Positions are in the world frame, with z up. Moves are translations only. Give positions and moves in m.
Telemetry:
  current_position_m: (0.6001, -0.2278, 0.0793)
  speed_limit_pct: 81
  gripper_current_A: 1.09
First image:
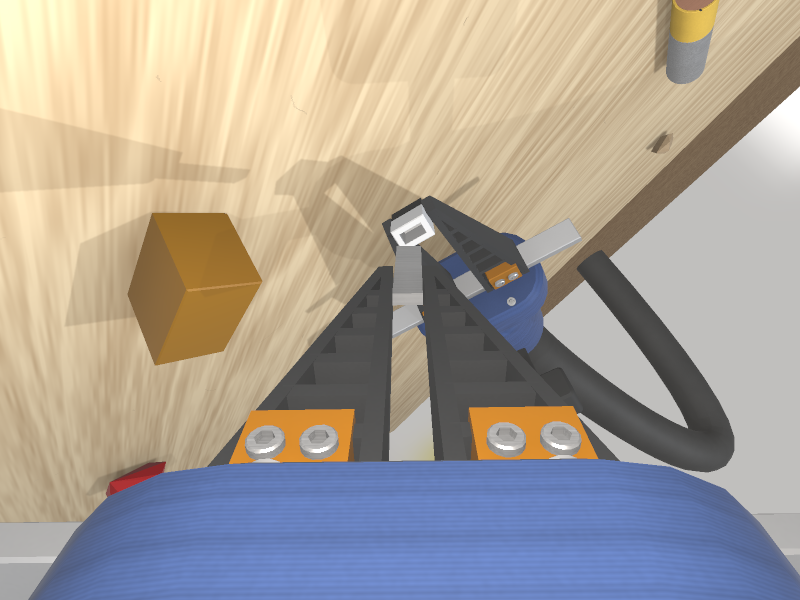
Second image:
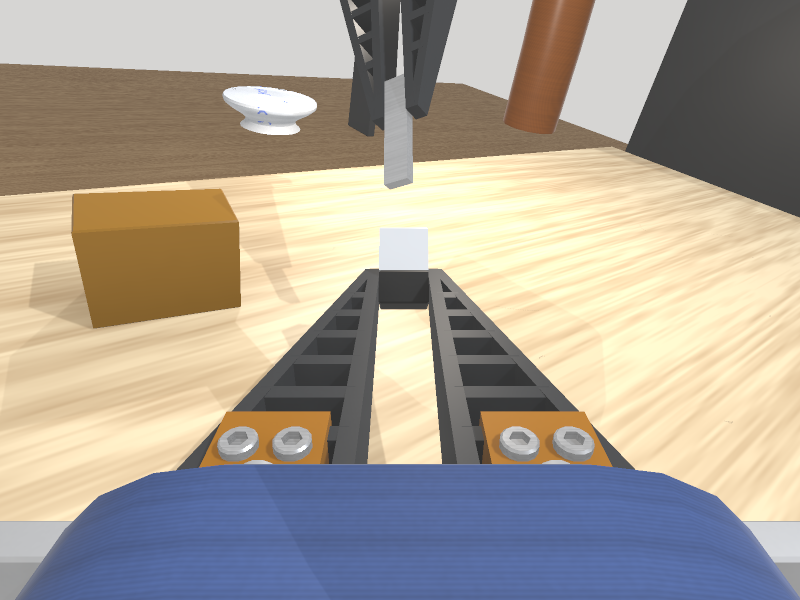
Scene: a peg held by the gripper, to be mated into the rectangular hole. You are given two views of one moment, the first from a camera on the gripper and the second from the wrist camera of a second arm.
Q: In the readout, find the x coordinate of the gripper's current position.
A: 0.6001 m

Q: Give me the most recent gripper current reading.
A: 1.09 A

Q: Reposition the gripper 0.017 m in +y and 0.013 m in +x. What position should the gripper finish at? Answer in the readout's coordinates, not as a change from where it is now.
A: (0.6131, -0.2108, 0.0793)
